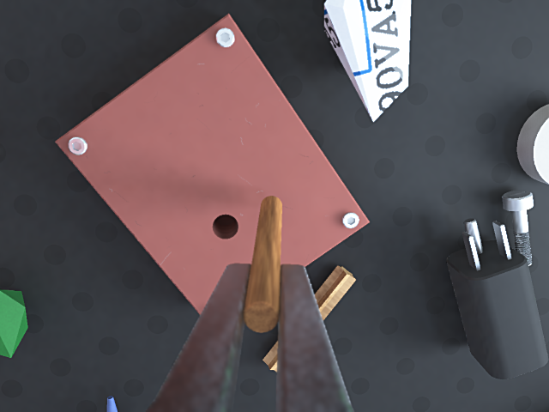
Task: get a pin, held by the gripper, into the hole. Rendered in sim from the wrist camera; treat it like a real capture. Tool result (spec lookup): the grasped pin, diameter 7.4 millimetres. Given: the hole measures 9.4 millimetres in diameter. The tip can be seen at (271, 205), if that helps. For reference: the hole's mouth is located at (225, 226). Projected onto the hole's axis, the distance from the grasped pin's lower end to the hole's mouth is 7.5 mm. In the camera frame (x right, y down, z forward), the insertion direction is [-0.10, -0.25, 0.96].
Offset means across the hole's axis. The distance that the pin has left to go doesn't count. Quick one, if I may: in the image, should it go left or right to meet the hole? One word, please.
left

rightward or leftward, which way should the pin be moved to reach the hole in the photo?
leftward

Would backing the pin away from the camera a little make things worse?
No

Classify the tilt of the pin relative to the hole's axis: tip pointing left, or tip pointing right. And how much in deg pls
Right, 7°

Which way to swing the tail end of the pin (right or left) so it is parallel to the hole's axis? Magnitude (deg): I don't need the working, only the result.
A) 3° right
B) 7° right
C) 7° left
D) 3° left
B

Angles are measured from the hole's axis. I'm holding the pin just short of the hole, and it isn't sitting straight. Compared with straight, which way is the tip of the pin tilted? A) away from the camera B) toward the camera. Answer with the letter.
B

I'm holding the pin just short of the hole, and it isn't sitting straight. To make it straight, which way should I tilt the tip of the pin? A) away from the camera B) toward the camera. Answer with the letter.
A
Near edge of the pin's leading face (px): (269, 195)
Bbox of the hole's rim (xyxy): [212, 214, 238, 239]
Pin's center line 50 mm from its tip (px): (265, 266)
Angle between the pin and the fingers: 0°
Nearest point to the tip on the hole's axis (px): (225, 233)
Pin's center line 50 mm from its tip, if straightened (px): (289, 255)
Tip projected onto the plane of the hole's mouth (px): (269, 200)
